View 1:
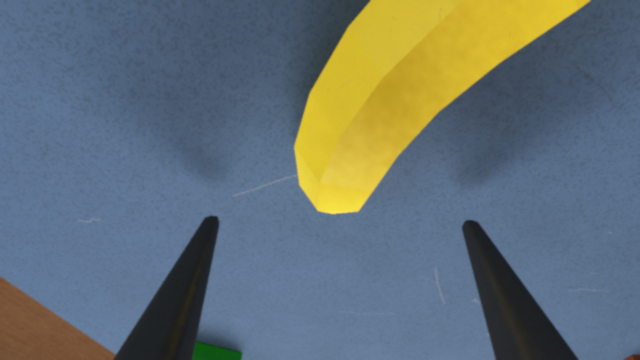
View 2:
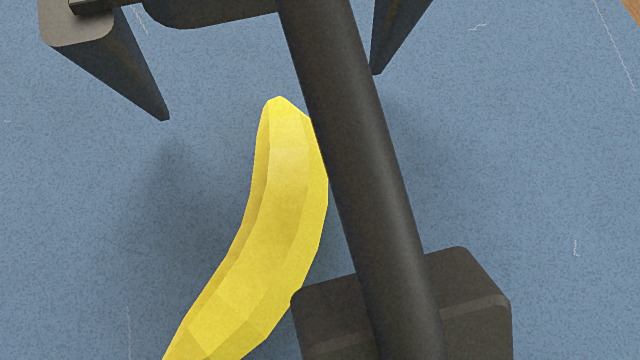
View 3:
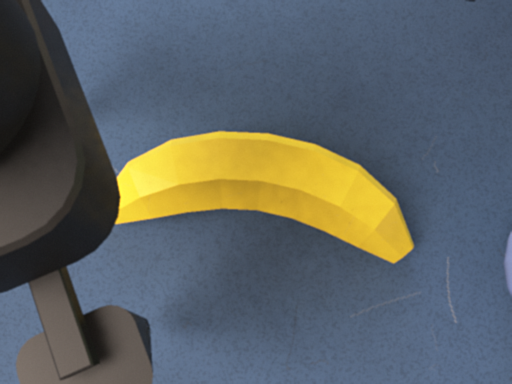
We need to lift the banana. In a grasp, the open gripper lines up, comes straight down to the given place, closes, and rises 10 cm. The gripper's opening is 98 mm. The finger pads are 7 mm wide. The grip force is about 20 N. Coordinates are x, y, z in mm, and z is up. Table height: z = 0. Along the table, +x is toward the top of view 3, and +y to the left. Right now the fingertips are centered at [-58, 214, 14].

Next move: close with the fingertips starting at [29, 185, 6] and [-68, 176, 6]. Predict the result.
It's held firmly, and lifts cleanly.
